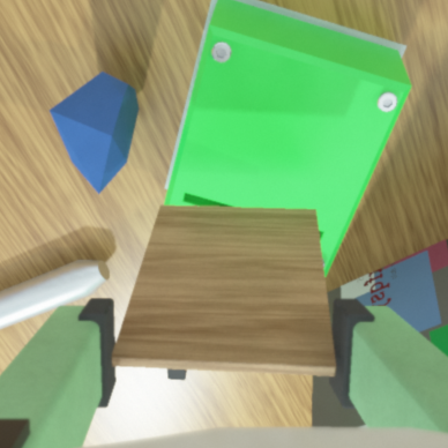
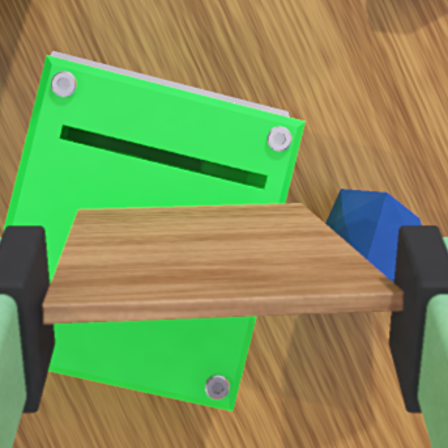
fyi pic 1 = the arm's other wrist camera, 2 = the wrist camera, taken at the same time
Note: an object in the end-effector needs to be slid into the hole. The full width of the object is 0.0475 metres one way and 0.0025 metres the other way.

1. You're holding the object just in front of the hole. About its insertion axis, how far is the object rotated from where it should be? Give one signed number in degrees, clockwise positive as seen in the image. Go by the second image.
-15°

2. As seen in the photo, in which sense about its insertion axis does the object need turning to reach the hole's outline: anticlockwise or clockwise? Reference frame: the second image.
clockwise

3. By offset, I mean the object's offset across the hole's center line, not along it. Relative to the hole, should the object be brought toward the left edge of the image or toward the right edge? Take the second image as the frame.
It should be brought toward the left edge.

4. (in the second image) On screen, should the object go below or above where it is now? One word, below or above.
above

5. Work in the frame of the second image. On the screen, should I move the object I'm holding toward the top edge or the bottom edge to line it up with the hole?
top

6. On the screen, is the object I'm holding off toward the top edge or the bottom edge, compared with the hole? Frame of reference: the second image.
bottom

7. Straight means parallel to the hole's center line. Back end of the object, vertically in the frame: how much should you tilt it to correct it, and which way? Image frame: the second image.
4°, up

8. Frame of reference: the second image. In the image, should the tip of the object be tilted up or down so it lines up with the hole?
down

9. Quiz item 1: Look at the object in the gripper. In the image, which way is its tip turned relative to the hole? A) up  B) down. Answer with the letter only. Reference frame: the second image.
A
